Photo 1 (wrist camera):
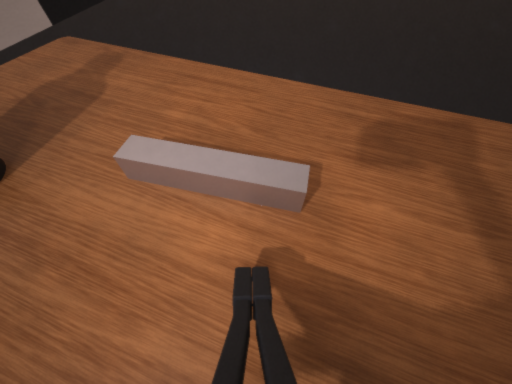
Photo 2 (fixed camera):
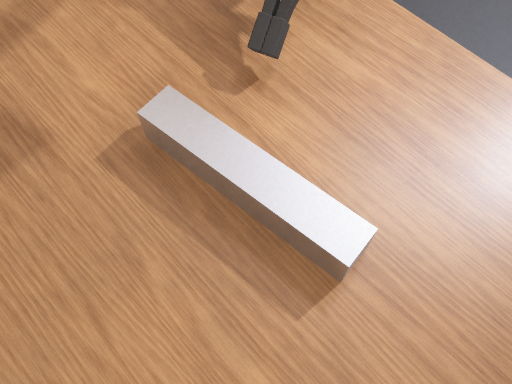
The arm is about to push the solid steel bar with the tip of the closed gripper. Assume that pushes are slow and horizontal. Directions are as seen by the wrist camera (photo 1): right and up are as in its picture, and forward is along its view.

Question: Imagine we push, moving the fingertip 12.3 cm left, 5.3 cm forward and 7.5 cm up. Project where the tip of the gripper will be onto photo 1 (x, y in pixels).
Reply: (85, 147)

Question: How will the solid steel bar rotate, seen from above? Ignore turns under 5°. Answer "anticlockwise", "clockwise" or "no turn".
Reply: no turn

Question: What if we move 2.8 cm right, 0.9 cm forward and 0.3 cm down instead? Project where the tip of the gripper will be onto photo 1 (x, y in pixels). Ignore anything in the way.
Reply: (303, 276)

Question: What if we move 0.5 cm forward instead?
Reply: (252, 273)
